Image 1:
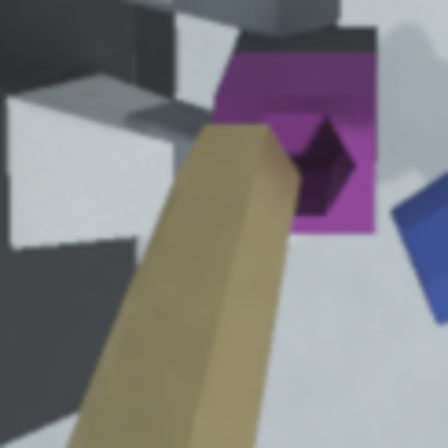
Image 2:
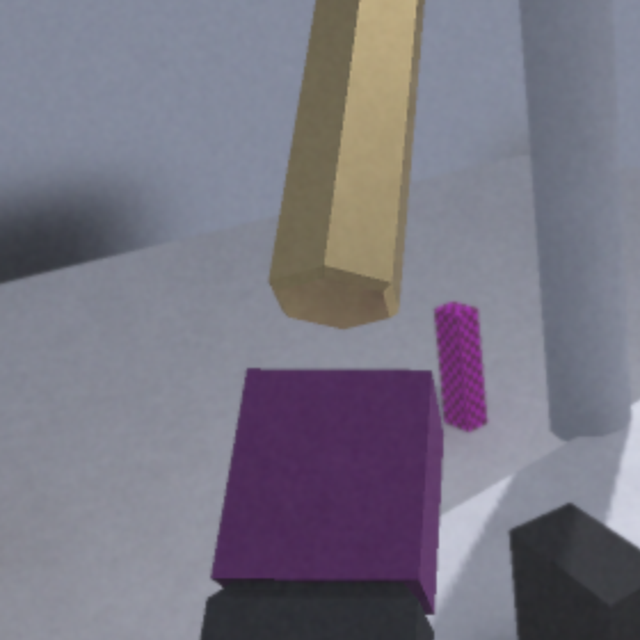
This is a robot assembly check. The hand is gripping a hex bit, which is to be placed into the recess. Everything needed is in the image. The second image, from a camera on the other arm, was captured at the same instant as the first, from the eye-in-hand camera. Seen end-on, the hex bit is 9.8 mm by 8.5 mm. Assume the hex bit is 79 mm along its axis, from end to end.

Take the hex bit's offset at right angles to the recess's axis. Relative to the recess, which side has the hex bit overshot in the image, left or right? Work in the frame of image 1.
Left
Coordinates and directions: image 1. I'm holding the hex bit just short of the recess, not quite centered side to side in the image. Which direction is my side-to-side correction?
Rightward.
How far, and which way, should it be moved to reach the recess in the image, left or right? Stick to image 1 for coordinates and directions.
4.4 mm right
